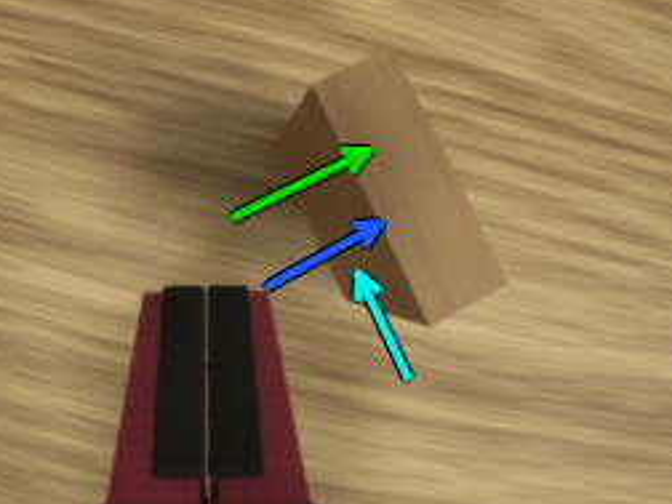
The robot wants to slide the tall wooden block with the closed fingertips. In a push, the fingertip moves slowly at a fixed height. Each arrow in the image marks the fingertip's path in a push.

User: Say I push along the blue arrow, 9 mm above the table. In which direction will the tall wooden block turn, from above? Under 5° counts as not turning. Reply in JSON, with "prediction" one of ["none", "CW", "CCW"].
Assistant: {"prediction": "CCW"}
